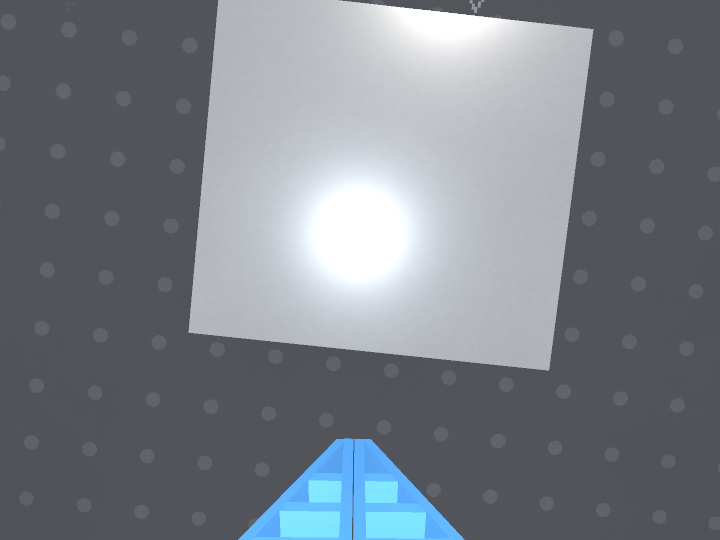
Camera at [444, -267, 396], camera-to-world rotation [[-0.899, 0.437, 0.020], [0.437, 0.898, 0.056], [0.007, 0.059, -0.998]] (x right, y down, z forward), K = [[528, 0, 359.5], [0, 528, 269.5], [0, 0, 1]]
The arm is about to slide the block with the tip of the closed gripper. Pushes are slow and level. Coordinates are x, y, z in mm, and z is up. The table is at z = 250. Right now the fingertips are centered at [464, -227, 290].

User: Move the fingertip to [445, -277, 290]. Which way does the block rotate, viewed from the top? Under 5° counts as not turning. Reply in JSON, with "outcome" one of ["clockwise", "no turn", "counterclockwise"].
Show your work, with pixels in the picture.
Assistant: The push goes from [353, 455] to [327, 195].
In the picture, it goes mostly up.
The center of mass is at [377, 201].
The push's line passes left of the center of mass.
Pushing up, left of the center of mass, turns it clockwise.
Answer: {"outcome": "clockwise"}

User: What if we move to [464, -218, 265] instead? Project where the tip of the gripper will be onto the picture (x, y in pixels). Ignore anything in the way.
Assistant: [369, 445]

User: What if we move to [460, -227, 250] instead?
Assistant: [367, 391]

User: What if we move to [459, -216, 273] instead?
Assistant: [391, 457]
